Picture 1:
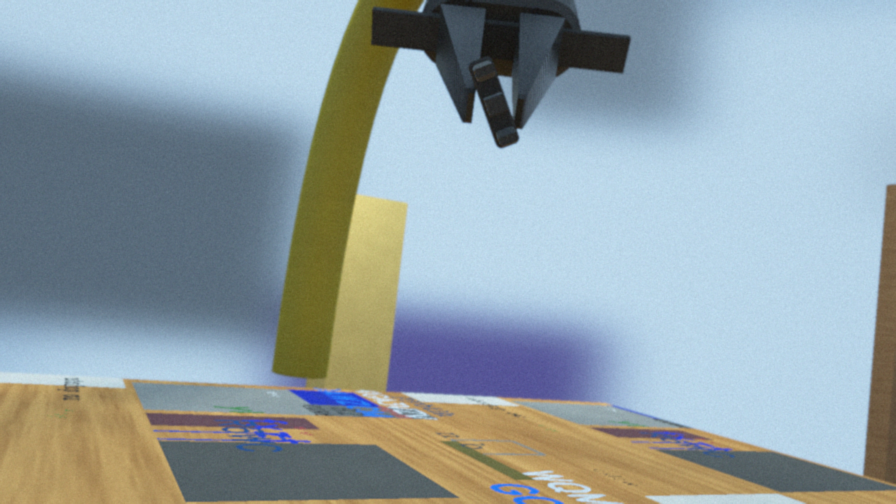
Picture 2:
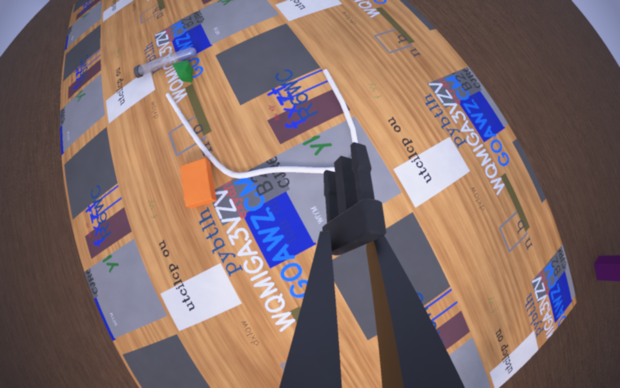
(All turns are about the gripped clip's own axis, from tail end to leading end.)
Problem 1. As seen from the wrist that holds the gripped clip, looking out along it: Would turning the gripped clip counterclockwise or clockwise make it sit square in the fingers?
counterclockwise
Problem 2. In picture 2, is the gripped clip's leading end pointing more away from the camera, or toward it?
away
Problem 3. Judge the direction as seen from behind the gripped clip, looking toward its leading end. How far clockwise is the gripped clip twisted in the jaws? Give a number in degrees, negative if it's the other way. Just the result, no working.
26.9
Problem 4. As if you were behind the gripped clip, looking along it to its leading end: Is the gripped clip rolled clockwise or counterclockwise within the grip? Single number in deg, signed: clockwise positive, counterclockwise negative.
26.9
